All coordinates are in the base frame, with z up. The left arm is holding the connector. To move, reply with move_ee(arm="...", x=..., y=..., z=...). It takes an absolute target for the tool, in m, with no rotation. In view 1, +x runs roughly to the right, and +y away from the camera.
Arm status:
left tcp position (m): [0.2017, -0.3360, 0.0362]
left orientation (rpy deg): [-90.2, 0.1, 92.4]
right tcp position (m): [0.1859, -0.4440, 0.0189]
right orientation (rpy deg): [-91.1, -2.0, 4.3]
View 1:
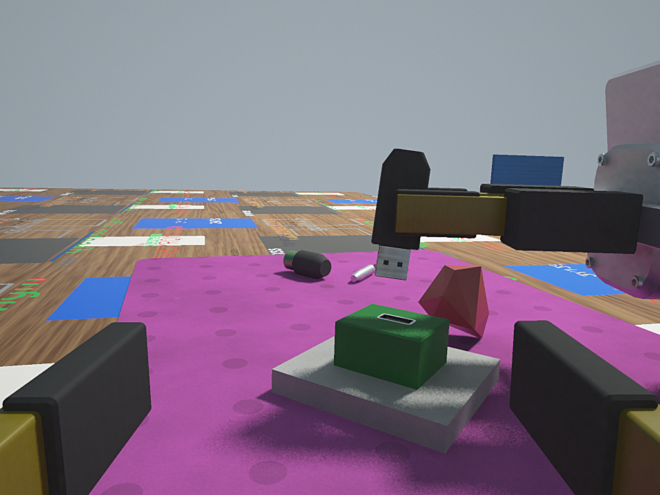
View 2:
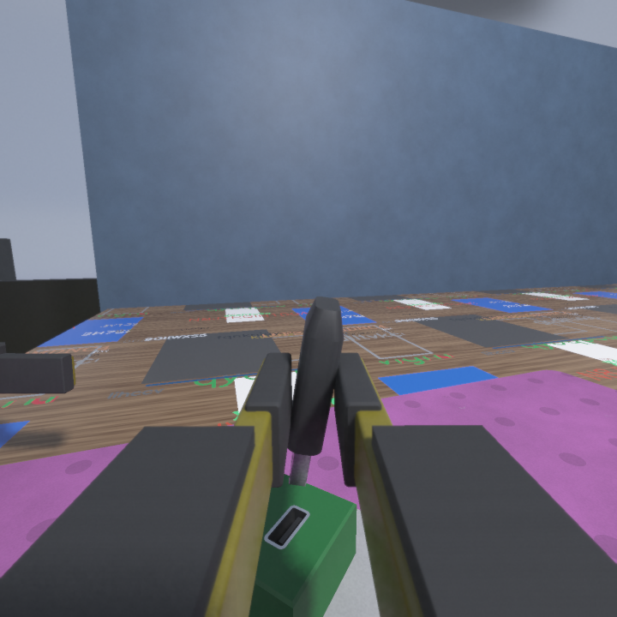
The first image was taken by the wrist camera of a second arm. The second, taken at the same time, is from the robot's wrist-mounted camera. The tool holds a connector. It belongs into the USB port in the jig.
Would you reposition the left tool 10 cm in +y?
move_ee(arm="left", x=0.2017, y=-0.2360, z=0.0362)
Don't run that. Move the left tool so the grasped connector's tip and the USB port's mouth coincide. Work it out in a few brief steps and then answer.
Now at [0.2017, -0.3360, 0.0362]
Move by [0.0030, -0.0028, -0.0154]
x: 0.2017 + 0.0030 = 0.2047
y: -0.3360 - 0.0028 = -0.3388
z: 0.0362 - 0.0154 = 0.0208
Answer: move_ee(arm="left", x=0.2047, y=-0.3388, z=0.0208)
